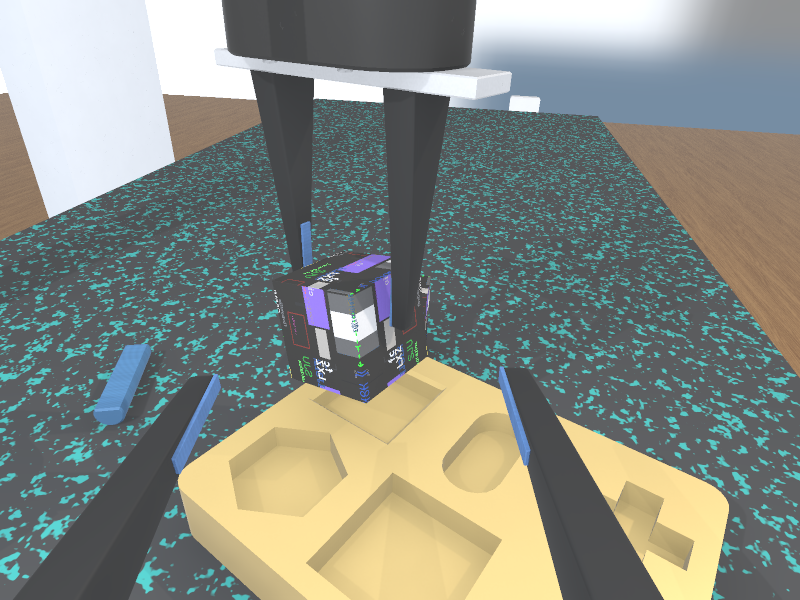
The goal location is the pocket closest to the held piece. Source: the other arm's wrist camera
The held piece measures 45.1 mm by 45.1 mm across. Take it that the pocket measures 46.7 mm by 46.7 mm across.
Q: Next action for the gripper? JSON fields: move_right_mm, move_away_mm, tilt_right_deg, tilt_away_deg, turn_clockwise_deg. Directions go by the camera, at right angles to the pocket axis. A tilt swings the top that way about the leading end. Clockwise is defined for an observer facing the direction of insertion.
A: {"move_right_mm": 8.8, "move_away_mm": 10.0, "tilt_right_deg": 7, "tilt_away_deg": -9, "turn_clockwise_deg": 0}
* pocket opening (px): (378, 392)
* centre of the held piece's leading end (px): (360, 367)
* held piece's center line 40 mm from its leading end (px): (348, 286)
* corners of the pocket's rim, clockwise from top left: (312, 397), (371, 353), (442, 387), (387, 440)
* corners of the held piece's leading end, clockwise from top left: (291, 378), (356, 338), (427, 356), (366, 403)
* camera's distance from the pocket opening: 26.3 cm
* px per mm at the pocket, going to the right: 2.0
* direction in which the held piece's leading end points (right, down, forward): [0.11, 0.93, 0.35]
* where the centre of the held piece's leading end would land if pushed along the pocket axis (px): (360, 405)
